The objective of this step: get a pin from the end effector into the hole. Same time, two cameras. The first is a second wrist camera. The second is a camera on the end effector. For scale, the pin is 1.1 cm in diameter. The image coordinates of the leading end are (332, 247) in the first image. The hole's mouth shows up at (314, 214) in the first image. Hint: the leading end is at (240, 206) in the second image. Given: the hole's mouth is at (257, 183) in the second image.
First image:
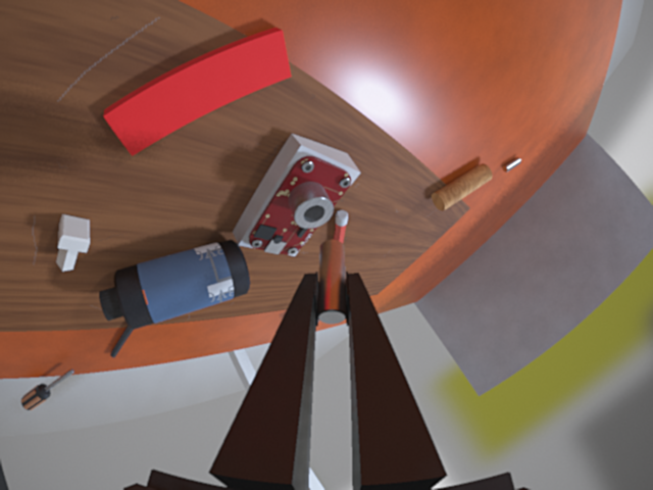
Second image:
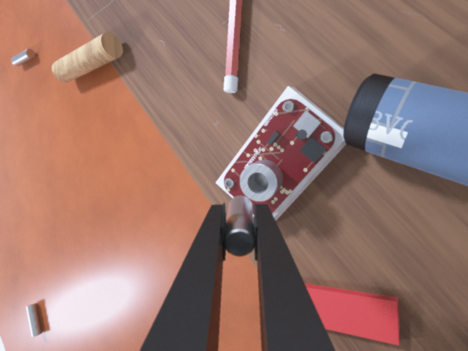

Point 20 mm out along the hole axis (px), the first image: (327, 241)
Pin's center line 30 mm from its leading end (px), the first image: (332, 304)
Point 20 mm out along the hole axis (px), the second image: (245, 192)
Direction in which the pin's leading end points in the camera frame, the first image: [0.01, -0.73, 0.68]
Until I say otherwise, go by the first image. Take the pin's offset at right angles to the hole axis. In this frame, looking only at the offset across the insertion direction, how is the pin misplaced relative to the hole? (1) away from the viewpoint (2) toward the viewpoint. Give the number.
2
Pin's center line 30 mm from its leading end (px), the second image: (239, 236)
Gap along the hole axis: 27.6 mm
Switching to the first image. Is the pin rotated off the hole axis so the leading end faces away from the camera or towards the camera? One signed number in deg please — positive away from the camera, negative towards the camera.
8.7
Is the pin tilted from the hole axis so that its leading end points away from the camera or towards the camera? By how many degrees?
Away, 8.7°
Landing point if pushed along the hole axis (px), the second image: (257, 191)
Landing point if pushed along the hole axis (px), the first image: (313, 207)
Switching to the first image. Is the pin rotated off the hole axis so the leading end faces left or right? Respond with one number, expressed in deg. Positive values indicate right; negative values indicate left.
18.2
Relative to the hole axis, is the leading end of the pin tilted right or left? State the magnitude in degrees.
Right, 18.2°
